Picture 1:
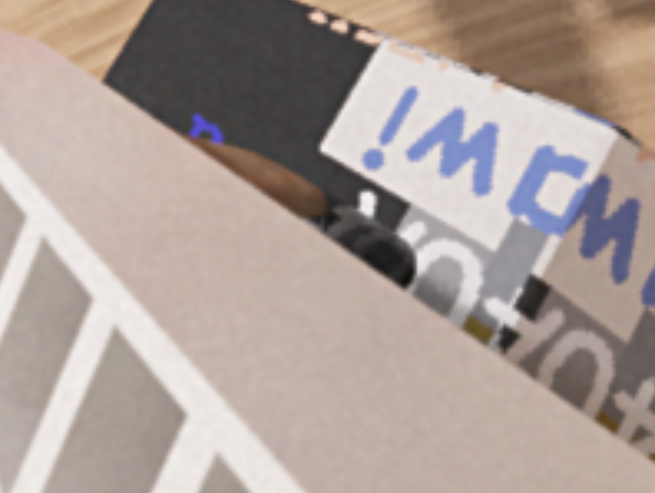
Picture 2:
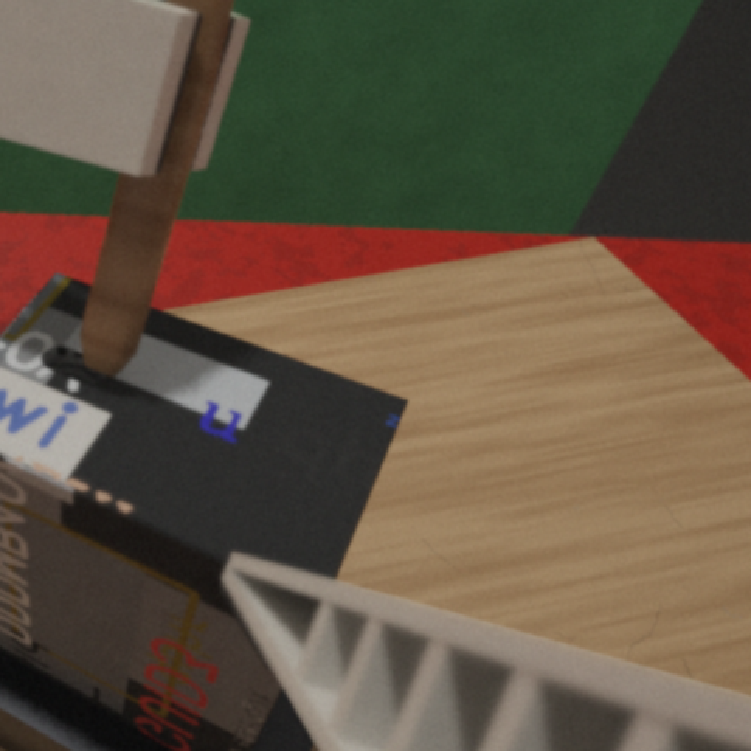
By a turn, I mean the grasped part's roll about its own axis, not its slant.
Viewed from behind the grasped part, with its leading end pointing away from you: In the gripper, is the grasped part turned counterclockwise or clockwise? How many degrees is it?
16 degrees counterclockwise
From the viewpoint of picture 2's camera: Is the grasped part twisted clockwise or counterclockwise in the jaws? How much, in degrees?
16 degrees counterclockwise
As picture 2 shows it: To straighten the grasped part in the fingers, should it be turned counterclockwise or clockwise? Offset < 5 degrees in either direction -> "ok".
Clockwise
